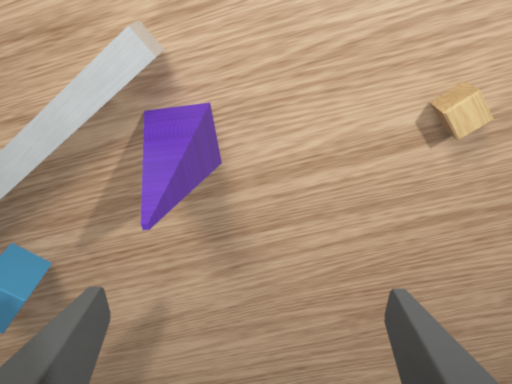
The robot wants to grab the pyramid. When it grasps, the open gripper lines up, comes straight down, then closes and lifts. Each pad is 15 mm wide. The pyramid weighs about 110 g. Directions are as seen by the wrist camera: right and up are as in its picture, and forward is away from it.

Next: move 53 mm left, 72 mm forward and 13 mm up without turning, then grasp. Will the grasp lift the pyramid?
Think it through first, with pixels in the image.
Open fingertips: [58, 239] and [241, 240]
Their height above the table: 124 mm
Way in: clear.
Between the pads: nothing. They close 2 mm short of it.
Answer: No.

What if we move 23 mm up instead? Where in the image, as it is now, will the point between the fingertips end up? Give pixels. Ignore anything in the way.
[246, 237]

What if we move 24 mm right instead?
[315, 302]

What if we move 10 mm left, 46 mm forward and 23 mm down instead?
[227, 323]
